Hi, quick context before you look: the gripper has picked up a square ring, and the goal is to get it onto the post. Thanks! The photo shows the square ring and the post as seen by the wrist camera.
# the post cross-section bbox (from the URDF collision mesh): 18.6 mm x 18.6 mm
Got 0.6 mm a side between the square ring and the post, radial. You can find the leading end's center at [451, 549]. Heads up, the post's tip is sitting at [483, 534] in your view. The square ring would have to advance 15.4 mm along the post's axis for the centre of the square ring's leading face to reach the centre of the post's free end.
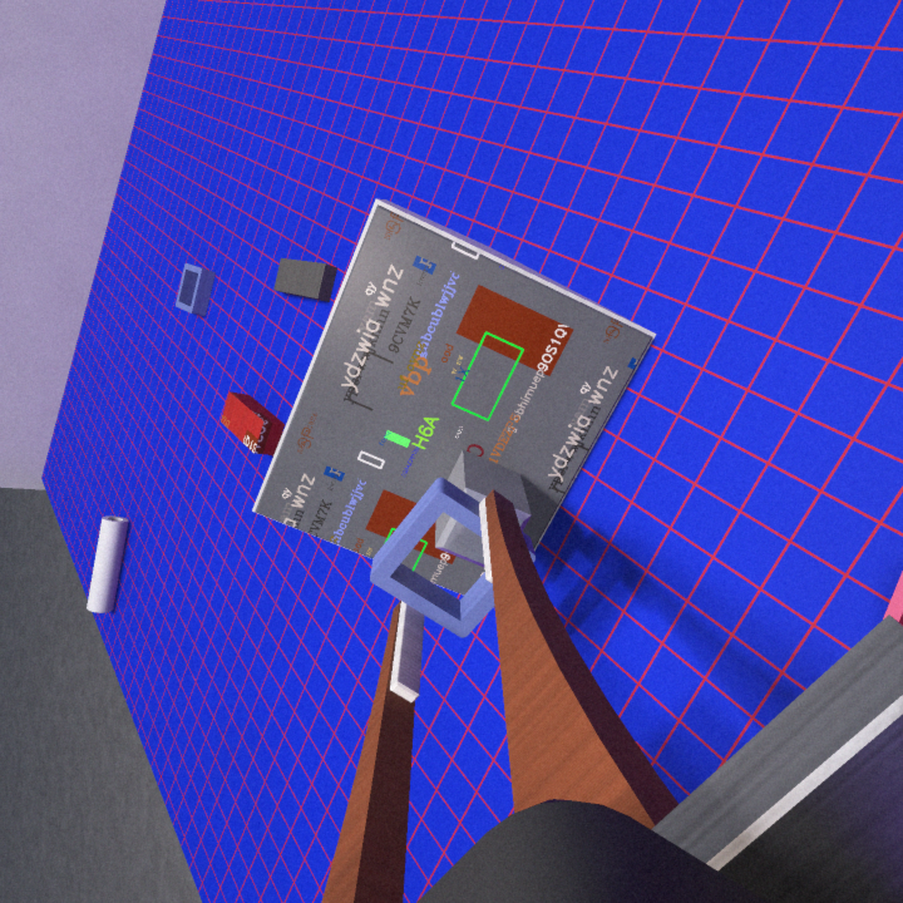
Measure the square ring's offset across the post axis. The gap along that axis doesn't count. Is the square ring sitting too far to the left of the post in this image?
Yes
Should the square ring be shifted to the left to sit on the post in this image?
No
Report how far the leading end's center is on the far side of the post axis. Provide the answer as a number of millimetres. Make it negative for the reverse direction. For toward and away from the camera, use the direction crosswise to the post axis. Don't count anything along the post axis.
-4
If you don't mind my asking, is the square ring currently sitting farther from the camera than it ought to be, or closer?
closer
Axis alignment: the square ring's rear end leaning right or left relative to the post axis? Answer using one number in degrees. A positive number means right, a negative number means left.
1
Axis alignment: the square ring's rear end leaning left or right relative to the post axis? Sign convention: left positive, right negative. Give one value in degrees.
-1
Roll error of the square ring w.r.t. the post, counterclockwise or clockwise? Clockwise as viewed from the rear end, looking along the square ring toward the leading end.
clockwise
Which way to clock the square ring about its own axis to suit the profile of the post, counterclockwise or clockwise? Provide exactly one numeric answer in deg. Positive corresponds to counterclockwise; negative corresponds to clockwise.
12
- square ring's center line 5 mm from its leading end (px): [452, 560]
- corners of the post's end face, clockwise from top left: [468, 497], [523, 520], [496, 569], [442, 547]
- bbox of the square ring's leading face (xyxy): [370, 474, 533, 617]
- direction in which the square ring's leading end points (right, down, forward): [-0.02, -0.36, 0.93]
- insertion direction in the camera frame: [-0.01, -0.34, 0.94]
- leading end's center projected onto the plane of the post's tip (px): [451, 520]
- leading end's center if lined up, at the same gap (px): [486, 564]
